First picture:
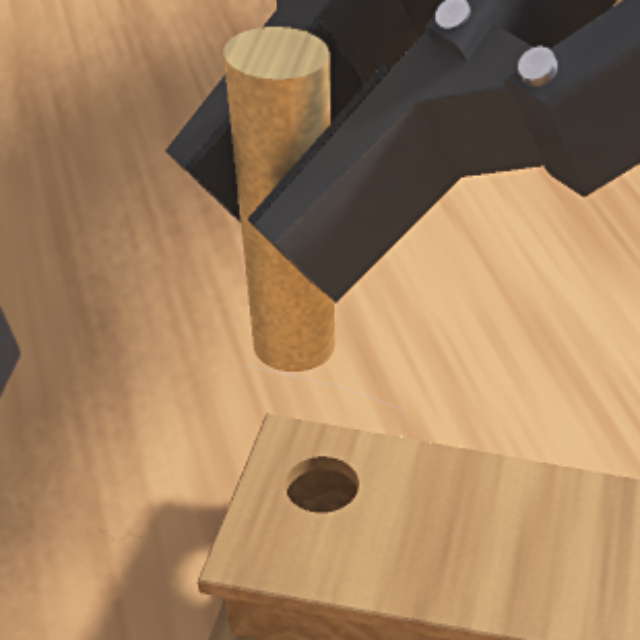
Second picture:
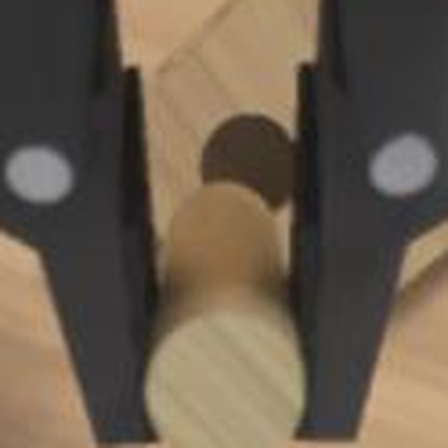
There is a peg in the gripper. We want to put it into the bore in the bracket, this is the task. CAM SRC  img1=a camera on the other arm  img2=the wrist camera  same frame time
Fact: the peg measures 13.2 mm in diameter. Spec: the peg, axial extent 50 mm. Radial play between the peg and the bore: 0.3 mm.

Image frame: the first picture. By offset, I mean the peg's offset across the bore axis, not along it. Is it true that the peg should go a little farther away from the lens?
No
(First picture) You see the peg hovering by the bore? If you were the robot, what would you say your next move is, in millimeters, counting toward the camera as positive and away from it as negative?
+2 mm
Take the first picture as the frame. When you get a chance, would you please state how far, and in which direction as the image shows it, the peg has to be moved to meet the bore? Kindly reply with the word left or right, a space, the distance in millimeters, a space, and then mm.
right 4 mm
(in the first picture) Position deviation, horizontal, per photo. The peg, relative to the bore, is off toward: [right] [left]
Left
